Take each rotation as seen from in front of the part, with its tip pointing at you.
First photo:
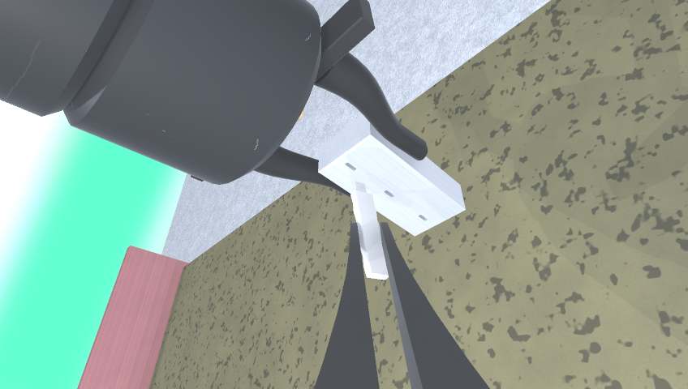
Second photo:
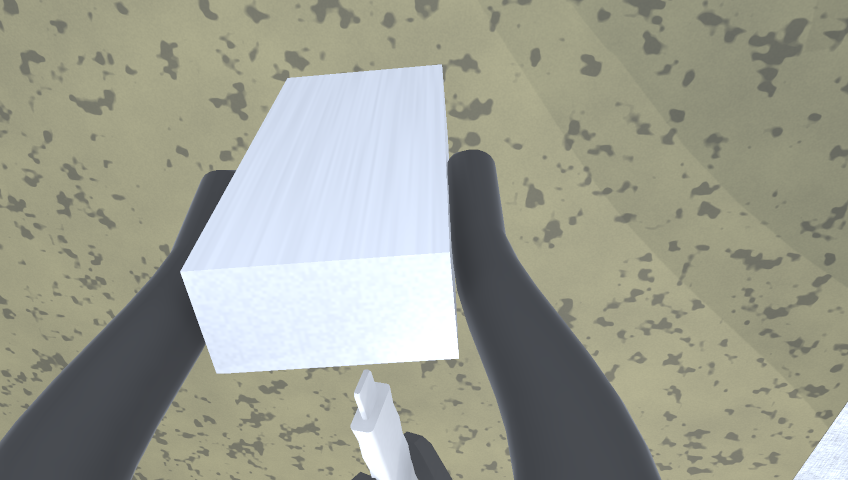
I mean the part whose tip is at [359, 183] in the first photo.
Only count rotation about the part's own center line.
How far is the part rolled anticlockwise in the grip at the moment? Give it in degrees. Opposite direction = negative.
28
